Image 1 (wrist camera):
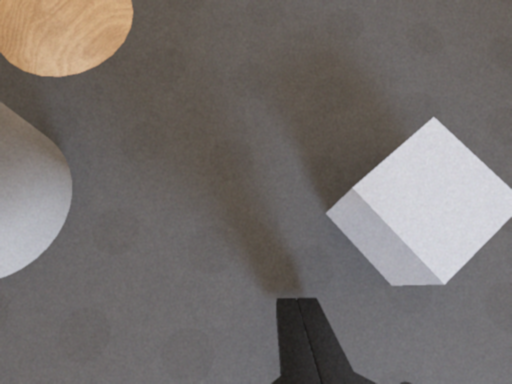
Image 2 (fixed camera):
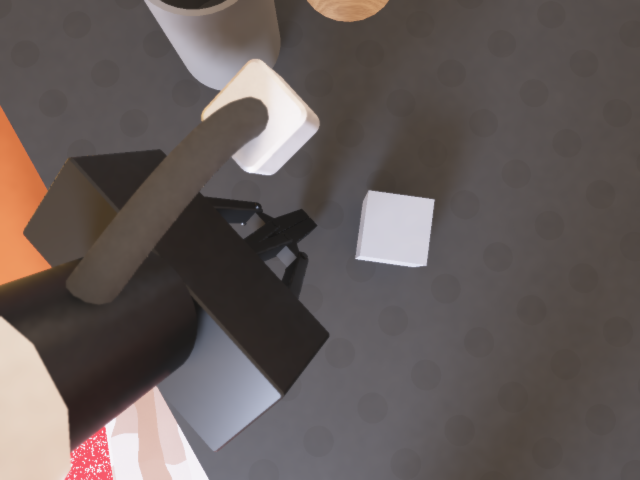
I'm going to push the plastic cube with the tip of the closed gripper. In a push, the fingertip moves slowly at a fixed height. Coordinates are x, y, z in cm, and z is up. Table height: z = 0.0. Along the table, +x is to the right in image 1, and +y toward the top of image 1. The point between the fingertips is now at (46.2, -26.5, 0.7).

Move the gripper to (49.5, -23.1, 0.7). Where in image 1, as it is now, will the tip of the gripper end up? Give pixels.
(370, 223)

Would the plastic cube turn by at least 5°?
Yes.

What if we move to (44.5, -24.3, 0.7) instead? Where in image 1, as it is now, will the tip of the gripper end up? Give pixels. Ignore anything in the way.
(254, 252)
